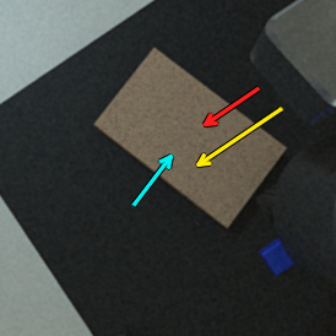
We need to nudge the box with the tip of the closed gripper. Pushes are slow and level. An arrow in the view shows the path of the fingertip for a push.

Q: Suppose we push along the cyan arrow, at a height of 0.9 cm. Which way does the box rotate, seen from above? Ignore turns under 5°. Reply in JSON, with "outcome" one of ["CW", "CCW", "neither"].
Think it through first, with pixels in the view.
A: The push goes from (134, 204) to (170, 156).
In the view, it goes mostly up.
The center of mass is at (187, 136).
The push's line passes through the center of mass.
Pushing up, through the center of mass, slides it with almost no turn.
Answer: {"outcome": "neither"}
